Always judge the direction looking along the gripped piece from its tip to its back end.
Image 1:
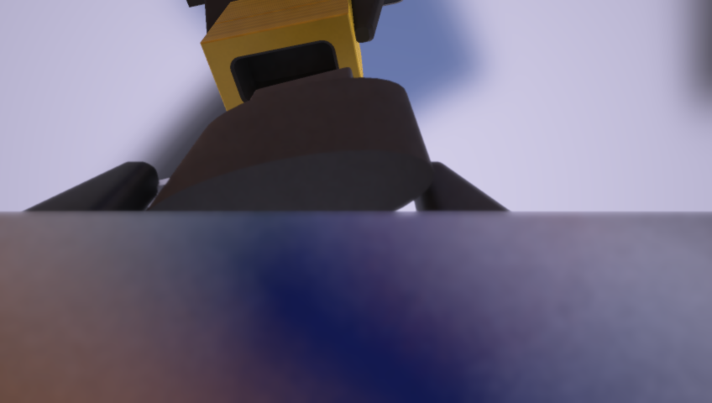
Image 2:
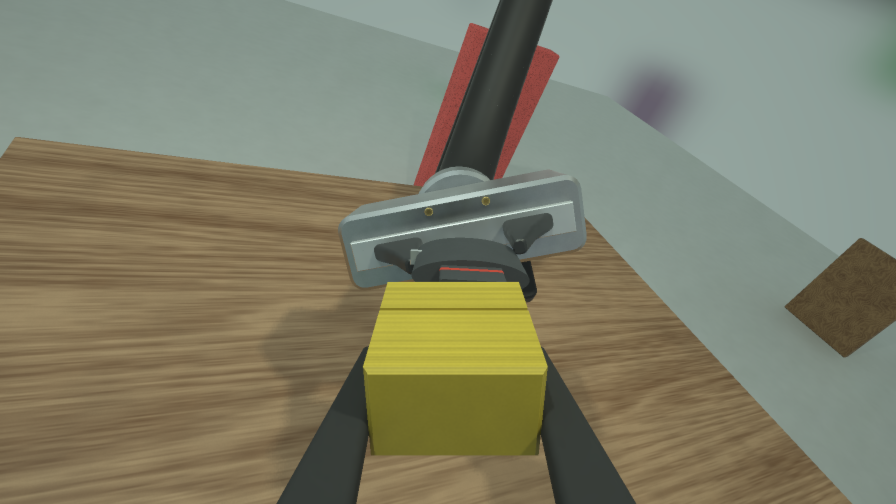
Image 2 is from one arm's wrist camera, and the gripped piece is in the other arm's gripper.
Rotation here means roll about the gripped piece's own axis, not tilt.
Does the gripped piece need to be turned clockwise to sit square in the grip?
no
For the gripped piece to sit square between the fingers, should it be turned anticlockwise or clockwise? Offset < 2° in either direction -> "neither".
anticlockwise
